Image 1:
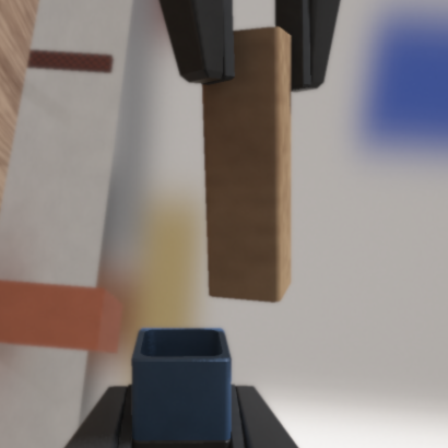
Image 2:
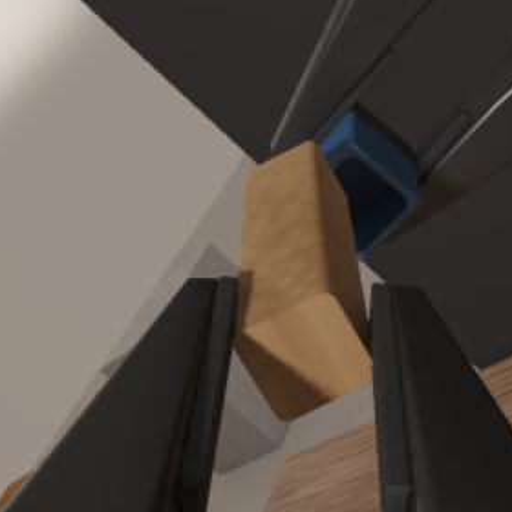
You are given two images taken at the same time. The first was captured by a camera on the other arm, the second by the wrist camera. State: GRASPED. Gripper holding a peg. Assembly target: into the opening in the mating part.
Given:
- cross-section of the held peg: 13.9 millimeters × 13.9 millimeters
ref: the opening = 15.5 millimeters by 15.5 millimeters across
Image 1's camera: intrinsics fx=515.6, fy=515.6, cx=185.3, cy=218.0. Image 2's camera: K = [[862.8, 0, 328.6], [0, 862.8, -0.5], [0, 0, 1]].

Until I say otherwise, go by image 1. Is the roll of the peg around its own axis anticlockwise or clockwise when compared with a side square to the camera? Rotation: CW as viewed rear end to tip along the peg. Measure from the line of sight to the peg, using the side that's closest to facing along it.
Clockwise
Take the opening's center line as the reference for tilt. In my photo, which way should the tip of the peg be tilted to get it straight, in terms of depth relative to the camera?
Toward the camera
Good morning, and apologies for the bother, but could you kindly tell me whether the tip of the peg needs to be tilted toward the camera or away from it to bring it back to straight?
Toward
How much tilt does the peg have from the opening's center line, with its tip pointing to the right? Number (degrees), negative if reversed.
2
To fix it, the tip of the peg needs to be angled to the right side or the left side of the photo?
It needs to be angled to the left side.
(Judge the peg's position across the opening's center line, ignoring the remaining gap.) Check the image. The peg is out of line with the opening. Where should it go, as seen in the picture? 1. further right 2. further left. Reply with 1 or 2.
2
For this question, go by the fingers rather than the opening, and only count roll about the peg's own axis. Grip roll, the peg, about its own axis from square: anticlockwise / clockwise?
Anticlockwise
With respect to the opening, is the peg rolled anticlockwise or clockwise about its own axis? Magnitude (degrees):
22° clockwise
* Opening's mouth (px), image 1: x=181, y=341
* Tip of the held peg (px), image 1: x=251, y=287
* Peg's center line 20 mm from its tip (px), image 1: x=249, y=186
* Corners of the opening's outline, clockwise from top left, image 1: x=145, y=329, x=217, y=329, x=223, y=356, x=139, y=356
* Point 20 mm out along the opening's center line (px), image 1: x=181, y=242
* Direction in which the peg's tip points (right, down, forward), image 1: [0.04, 0.98, 0.19]
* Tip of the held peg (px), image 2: x=296, y=188
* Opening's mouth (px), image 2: x=354, y=205
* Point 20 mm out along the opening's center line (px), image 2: x=355, y=263
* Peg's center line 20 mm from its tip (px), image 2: x=299, y=245
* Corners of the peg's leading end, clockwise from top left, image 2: x=242, y=173, x=313, y=137, x=349, y=202, x=280, y=237
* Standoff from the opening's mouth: 11.0 mm
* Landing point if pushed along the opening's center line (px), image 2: x=300, y=160
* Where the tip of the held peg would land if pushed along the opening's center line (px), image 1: x=250, y=341
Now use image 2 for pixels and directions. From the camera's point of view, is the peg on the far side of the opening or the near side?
The near side
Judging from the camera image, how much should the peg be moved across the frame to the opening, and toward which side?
10.7 mm toward the right
